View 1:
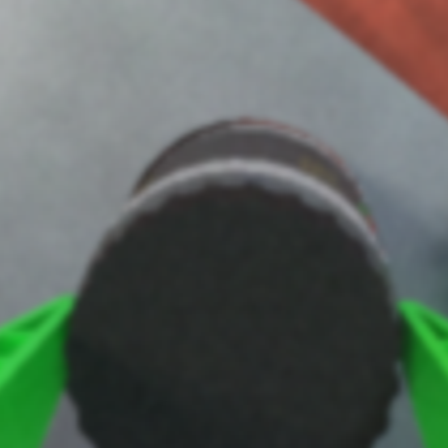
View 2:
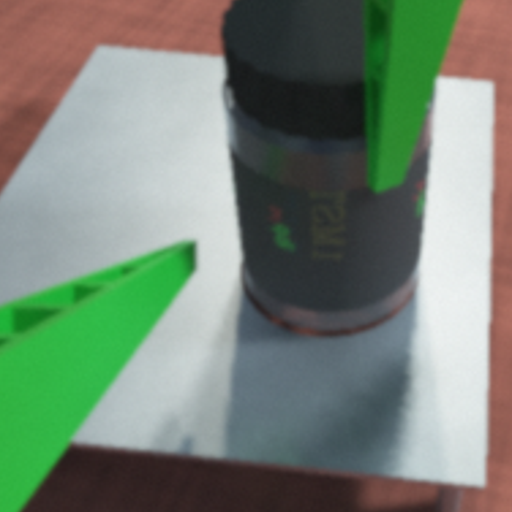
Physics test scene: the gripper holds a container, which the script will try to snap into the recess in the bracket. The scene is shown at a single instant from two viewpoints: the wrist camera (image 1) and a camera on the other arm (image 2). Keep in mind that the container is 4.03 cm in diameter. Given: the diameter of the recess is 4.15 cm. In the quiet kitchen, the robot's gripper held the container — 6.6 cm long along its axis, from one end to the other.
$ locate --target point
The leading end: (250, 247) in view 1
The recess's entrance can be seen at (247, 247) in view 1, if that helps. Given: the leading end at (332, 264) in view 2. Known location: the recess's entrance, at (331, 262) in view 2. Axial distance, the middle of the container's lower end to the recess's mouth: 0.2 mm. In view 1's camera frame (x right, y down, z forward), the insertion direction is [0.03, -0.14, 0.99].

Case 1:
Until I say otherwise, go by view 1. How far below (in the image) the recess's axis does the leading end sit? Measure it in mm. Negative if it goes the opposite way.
0

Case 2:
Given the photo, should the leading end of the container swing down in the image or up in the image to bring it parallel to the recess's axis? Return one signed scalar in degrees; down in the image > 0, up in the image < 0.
0

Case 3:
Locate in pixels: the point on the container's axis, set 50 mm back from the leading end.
(237, 330)

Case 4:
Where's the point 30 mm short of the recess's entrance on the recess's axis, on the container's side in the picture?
(239, 292)

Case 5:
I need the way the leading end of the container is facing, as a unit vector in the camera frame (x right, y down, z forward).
[0.03, -0.14, 0.99]

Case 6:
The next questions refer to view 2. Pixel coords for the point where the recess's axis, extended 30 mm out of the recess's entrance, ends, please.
(329, 167)

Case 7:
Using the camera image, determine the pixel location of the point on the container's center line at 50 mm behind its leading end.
(330, 90)

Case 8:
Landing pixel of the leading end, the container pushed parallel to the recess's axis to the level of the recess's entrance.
(332, 264)

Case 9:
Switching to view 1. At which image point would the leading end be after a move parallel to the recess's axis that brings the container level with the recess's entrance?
(250, 247)

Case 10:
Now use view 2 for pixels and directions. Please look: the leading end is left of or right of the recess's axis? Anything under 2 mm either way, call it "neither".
neither
